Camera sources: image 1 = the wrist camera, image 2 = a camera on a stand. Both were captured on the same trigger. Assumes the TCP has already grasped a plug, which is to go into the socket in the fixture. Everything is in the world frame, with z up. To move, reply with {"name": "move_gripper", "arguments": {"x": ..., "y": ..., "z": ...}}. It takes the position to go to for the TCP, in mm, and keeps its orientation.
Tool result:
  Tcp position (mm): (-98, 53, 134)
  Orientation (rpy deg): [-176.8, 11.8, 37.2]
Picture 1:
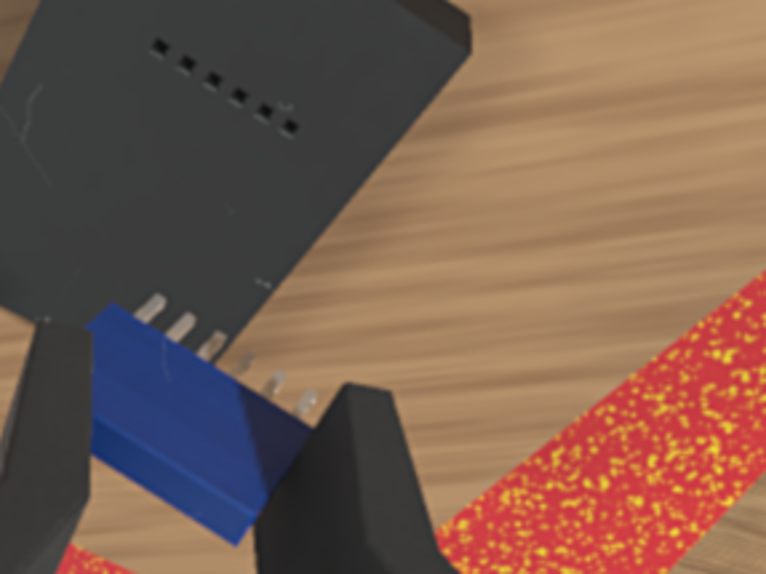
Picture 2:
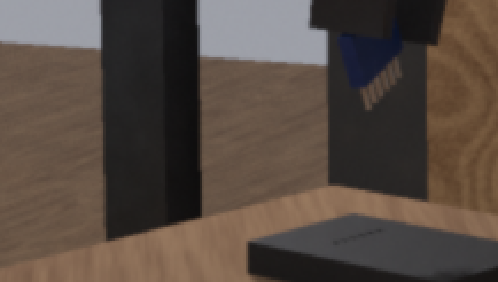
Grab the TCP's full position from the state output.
(-98, 53, 134)
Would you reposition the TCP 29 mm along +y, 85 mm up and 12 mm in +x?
{"name": "move_gripper", "arguments": {"x": -86, "y": 82, "z": 219}}
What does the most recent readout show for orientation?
[-176.8, 11.8, 37.2]
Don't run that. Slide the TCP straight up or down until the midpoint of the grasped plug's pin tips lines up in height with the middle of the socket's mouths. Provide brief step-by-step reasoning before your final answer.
Now at (-98, 53, 134)
Move by (0, 0, -37)
x: -98 + 0 = -98
y: 53 + 0 = 53
z: 134 - 37 = 97
Answer: {"name": "move_gripper", "arguments": {"x": -98, "y": 53, "z": 97}}
